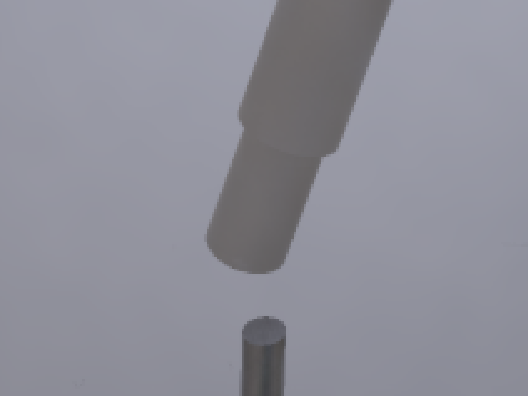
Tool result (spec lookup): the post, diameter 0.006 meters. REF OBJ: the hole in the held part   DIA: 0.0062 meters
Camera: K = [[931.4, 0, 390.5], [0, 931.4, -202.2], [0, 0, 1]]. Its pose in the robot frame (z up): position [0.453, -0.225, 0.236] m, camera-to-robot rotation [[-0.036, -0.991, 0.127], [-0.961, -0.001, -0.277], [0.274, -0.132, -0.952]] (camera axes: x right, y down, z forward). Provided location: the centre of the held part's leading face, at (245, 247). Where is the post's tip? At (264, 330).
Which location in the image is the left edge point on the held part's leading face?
(205, 237)
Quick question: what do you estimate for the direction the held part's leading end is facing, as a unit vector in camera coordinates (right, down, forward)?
[-0.34, 0.94, 0.08]
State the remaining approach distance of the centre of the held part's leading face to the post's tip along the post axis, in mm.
11.0 mm
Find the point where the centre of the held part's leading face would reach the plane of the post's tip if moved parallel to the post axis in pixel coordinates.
(243, 324)
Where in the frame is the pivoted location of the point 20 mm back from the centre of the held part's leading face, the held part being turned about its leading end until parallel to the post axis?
(249, 105)
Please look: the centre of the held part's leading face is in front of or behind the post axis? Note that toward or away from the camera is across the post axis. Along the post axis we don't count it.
behind
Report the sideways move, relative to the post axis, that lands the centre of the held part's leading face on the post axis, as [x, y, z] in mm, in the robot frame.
[-0.5, -2.6, 1.9]
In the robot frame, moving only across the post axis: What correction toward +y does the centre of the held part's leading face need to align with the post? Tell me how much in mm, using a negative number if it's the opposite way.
-2.6
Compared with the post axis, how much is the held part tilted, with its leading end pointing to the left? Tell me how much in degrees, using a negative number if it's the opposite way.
17
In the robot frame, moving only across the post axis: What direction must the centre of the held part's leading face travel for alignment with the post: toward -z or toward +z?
+z
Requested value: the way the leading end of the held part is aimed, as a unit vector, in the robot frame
[-0.91, 0.30, -0.29]
